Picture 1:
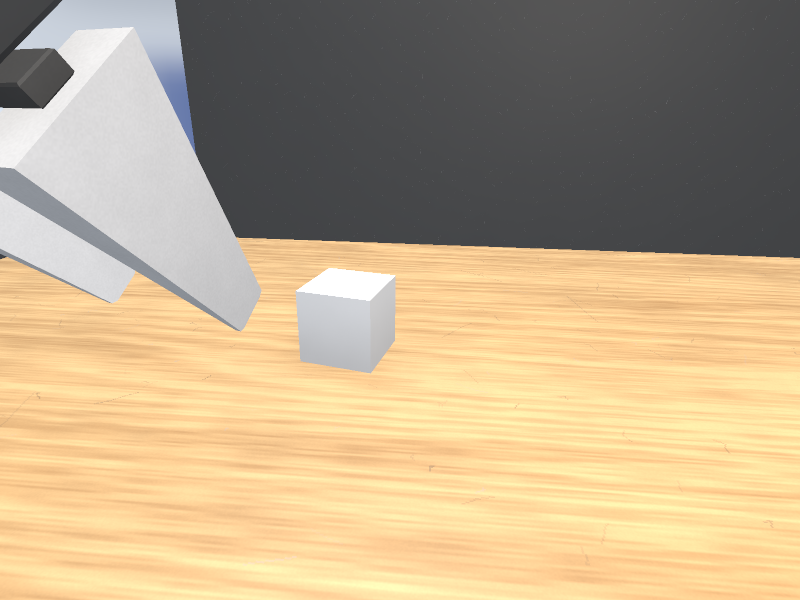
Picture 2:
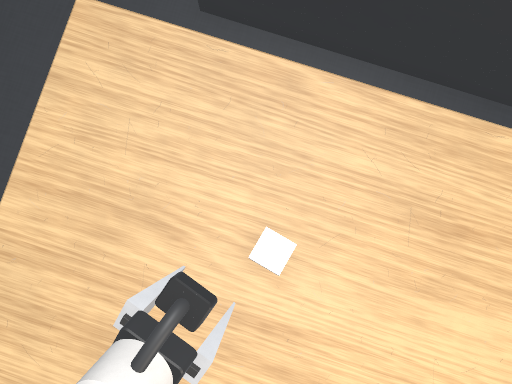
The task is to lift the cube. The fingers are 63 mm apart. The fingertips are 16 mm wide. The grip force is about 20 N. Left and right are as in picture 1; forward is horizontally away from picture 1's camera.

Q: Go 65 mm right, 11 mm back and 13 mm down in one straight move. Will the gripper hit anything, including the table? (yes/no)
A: no
